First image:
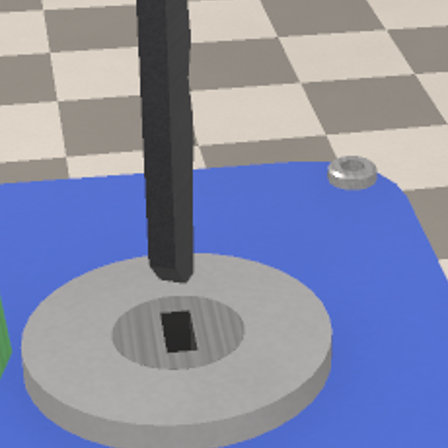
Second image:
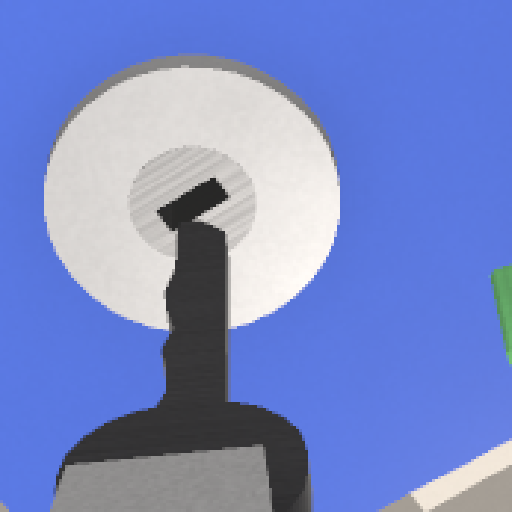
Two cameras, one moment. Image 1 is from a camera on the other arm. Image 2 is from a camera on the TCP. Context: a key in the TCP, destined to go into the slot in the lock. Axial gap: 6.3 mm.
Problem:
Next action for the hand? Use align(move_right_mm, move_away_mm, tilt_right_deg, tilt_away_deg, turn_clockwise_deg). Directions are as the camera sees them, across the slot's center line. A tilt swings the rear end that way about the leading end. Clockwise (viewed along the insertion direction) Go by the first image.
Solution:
align(0.0, 0.1, 0, 0, -27)
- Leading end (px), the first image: (176, 276)
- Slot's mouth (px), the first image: (178, 331)
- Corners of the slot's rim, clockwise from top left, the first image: (159, 313), (189, 310), (197, 350), (166, 353)
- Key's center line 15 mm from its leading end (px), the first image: (171, 135)
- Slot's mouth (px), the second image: (192, 204)
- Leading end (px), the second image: (192, 233)
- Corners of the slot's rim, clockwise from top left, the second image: (155, 210), (214, 175), (230, 197), (171, 232)
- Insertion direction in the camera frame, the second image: [-0.04, -0.48, 0.87]
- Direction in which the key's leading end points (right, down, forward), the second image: [-0.04, -0.48, 0.87]
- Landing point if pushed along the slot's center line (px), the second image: (193, 203)
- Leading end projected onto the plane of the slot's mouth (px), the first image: (178, 331)
